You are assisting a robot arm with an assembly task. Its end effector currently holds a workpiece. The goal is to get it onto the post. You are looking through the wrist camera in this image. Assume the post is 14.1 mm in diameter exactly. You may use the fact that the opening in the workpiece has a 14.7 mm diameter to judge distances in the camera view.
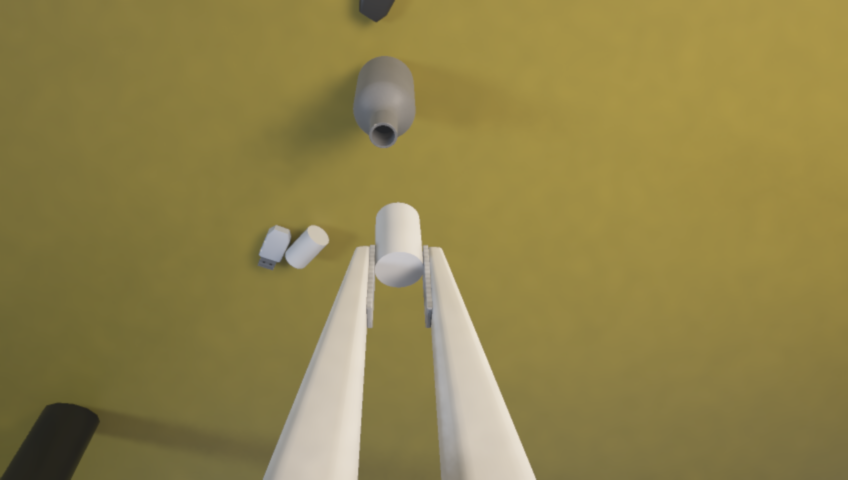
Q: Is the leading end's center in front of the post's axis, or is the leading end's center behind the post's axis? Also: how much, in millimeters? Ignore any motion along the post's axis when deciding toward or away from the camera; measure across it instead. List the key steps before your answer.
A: Leading end at [397, 219], post at [383, 135]
Gap along the axis ≈ 56.2 mm
Pushed straight on, it lands at [397, 152]
Its miss has a component of 15.9 px away from the viewer
Scale that way ≈ 1.79 px/mm
Offset = 15.9 / 1.79 = 8.9 mm
Answer: behind, 8.9 mm
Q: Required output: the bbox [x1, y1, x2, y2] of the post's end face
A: [369, 122, 397, 148]
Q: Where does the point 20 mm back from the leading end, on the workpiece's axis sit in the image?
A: [398, 251]
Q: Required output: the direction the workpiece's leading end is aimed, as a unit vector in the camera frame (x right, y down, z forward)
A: [-0.06, -0.64, 0.76]
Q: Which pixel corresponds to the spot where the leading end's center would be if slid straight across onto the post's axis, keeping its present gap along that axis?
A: [380, 201]
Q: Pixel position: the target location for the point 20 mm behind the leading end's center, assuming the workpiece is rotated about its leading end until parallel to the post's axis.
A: [397, 251]
